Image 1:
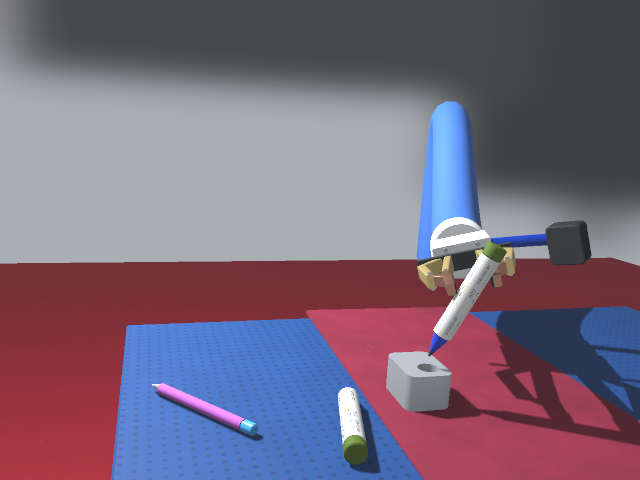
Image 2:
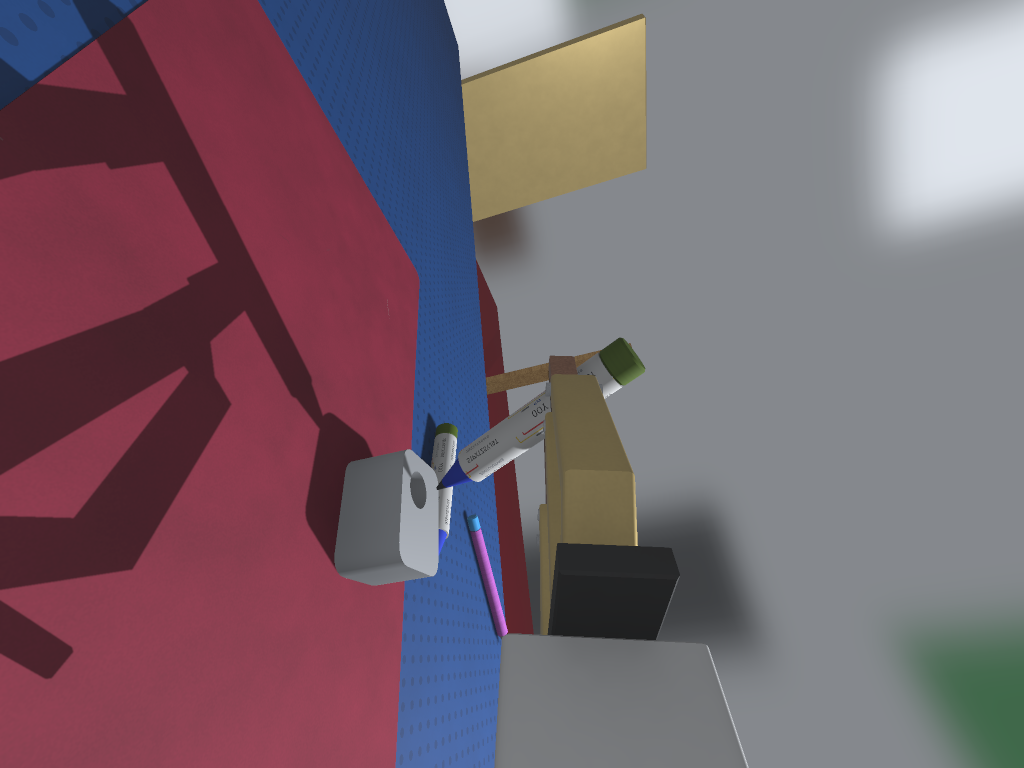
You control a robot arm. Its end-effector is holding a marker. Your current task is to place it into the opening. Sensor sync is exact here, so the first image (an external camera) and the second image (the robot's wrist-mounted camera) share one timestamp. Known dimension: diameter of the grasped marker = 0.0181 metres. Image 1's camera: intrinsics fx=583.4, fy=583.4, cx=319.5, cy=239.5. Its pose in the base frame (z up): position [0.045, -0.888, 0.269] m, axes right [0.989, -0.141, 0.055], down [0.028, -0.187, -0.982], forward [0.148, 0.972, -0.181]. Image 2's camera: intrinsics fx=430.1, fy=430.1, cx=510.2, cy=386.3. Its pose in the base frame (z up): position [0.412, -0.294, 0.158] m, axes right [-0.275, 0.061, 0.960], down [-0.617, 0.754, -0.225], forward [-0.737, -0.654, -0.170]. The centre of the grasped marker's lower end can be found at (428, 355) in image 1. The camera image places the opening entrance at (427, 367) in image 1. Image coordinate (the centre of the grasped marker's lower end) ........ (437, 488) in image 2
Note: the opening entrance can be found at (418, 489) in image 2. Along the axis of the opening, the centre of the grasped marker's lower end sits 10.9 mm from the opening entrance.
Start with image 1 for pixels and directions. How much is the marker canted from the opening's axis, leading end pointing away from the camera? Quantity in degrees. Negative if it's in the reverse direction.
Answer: 0.2
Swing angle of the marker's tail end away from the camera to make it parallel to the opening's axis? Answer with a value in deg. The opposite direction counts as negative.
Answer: 0.2
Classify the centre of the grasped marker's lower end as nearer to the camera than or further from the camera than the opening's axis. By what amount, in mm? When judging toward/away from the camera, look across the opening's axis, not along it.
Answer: 2 mm further
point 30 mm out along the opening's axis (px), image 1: (430, 336)
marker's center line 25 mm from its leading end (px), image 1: (442, 333)
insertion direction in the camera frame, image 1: [-0.05, 0.98, 0.18]
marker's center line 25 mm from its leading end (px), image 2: (472, 464)
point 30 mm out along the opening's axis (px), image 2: (472, 479)
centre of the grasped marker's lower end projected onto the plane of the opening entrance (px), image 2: (417, 492)
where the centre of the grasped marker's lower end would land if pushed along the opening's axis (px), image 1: (427, 367)
